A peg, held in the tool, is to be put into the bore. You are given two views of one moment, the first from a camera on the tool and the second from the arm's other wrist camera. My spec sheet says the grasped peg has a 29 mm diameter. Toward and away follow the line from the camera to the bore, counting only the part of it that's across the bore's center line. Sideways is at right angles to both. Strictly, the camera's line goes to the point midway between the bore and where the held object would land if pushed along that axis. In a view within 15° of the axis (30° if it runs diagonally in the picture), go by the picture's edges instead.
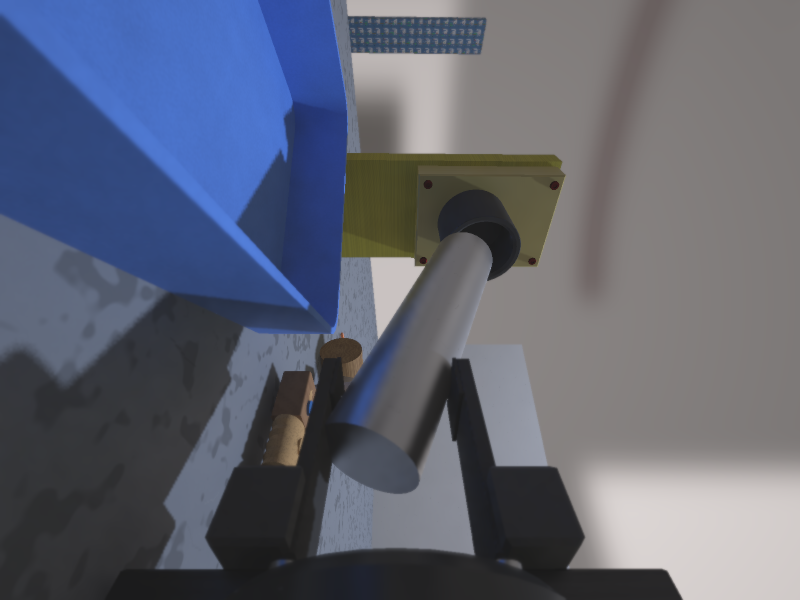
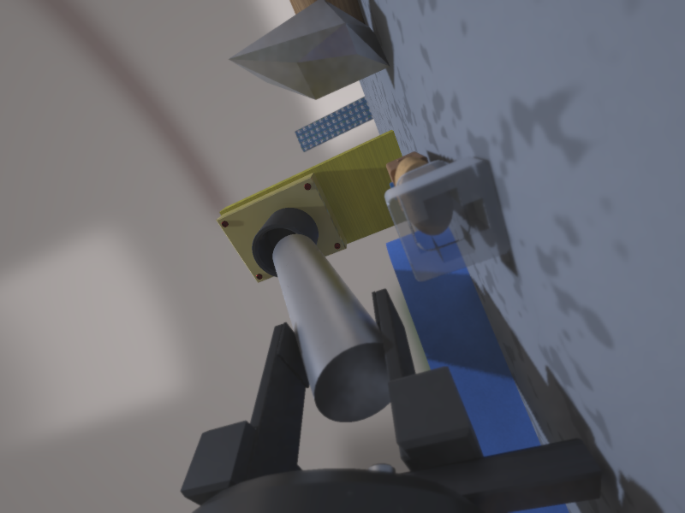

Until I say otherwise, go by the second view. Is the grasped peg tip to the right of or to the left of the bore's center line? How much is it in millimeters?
8.9 mm right

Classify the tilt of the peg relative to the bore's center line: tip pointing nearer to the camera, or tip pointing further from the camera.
Further

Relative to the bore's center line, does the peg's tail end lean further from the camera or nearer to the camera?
Nearer

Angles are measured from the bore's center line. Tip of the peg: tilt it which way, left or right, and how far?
15.6° to the right

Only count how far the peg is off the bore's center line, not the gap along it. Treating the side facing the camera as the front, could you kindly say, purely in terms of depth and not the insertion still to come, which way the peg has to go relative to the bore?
Toward the back

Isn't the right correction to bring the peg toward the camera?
No
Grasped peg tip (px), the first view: (463, 258)
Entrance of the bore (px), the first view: (481, 251)
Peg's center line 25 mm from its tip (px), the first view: (451, 283)
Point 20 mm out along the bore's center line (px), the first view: (489, 273)
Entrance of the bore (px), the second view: (282, 252)
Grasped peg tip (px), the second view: (295, 255)
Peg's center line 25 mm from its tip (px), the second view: (303, 270)
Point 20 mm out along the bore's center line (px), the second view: (274, 266)
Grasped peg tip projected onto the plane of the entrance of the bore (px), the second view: (298, 248)
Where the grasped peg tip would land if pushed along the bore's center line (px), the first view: (460, 248)

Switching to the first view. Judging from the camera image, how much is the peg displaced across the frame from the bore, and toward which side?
9.9 mm toward the left

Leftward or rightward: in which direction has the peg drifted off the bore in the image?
Leftward
